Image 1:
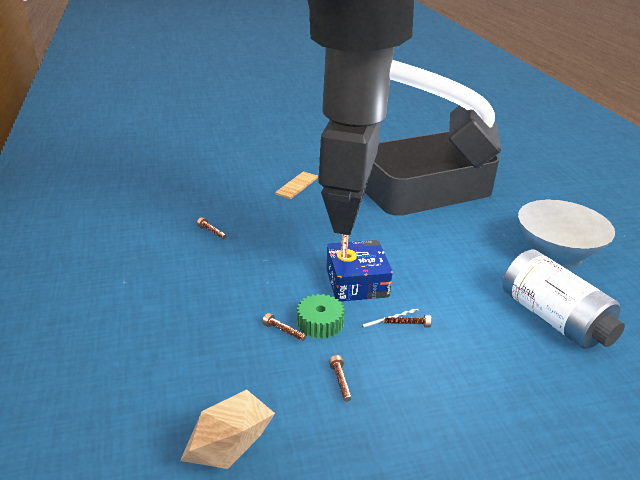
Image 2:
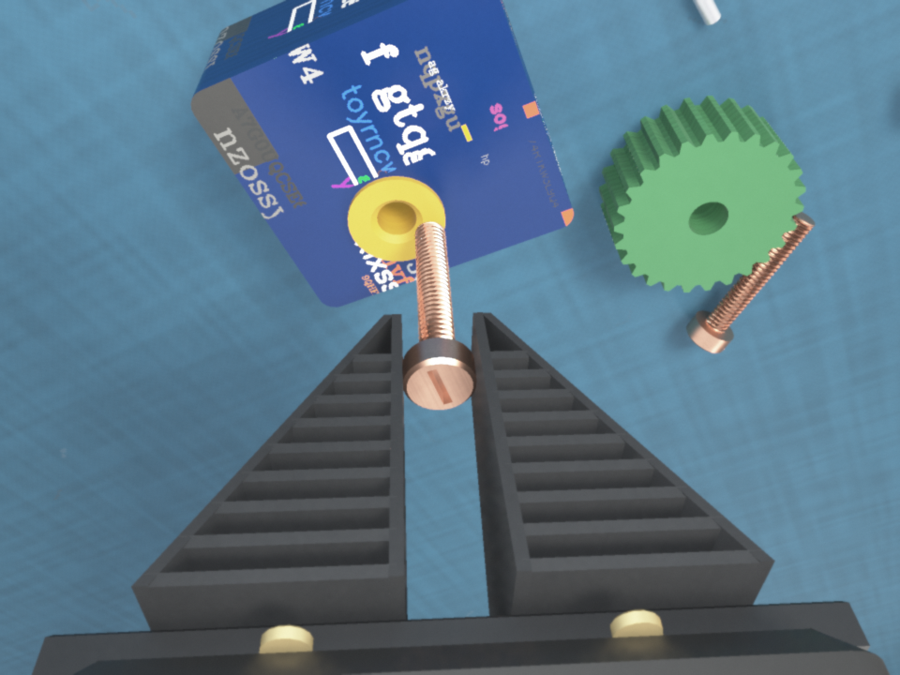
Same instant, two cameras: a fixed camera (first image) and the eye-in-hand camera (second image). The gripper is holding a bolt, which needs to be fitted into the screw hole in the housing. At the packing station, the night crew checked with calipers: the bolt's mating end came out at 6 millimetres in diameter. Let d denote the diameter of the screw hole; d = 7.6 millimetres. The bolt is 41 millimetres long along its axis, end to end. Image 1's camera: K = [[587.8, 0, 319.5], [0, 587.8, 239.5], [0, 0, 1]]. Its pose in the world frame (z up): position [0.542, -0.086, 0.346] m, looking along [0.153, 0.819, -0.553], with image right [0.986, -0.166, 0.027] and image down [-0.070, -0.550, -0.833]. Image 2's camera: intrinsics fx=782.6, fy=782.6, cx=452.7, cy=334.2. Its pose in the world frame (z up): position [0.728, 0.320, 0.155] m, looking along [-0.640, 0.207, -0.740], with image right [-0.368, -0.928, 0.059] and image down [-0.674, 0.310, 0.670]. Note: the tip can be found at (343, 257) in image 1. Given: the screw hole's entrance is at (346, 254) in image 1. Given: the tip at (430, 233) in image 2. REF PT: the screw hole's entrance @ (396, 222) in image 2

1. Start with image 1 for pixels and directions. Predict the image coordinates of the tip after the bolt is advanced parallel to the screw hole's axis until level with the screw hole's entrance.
(343, 258)
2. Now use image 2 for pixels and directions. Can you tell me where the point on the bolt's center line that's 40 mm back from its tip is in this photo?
(439, 382)
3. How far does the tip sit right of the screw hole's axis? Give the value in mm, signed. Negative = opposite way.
6.3
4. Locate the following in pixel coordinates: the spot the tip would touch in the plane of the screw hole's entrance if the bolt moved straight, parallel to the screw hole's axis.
(429, 229)
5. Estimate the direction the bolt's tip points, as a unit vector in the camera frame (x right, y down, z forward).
[-0.06, -0.67, 0.74]
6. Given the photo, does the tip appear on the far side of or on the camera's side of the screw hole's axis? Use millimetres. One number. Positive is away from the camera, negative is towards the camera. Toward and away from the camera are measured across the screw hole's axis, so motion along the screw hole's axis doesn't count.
1.8
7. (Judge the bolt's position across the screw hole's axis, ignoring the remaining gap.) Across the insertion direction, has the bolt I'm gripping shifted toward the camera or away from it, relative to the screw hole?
It has shifted away from the camera.
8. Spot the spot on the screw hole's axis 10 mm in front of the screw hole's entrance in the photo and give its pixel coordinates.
(397, 253)
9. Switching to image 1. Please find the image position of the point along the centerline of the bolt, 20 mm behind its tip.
(345, 239)
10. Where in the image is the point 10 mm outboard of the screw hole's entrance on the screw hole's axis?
(347, 246)
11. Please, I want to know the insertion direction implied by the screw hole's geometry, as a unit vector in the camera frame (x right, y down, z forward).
[-0.03, 0.83, 0.55]
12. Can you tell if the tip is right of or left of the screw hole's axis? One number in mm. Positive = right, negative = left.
-2.7
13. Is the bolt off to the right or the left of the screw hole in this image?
The left
